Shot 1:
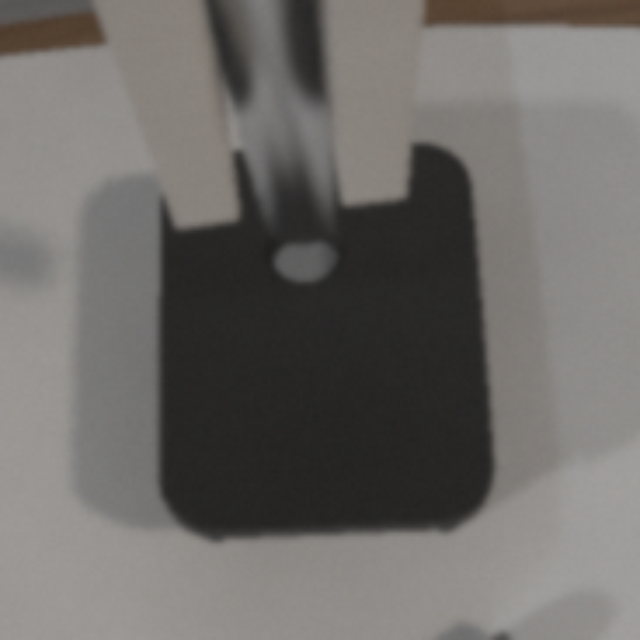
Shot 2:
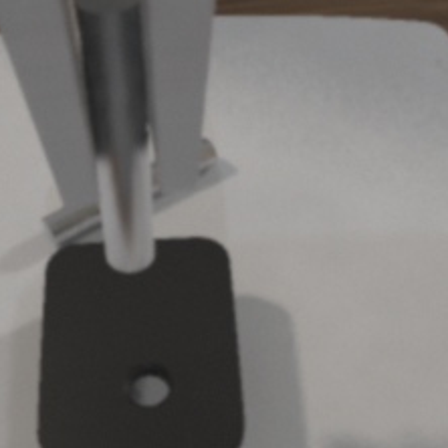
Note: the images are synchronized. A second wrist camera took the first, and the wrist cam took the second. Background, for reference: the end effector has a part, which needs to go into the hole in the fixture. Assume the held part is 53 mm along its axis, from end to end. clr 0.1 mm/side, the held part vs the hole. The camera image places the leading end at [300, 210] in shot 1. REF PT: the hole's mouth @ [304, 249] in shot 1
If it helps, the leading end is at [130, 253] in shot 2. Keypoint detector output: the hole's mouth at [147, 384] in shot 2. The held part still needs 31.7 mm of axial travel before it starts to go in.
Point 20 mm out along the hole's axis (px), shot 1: [296, 176]
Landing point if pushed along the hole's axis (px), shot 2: [142, 339]
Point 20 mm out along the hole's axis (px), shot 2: [140, 338]
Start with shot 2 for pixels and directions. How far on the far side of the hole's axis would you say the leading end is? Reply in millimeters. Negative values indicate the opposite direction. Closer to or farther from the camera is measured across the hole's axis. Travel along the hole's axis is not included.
11
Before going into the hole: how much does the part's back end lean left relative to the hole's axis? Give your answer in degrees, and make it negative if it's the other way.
-2
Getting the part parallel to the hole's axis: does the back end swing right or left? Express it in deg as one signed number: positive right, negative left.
-2
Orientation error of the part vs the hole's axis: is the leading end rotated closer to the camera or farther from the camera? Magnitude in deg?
Closer, 4°
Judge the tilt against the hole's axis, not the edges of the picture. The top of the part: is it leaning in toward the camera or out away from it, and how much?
Out away from the camera, 4 degrees
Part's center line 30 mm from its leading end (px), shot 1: [274, 71]
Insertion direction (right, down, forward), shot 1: [0.03, 0.17, 0.98]
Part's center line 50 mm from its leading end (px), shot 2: [109, 13]
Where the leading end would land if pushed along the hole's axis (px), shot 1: [313, 323]
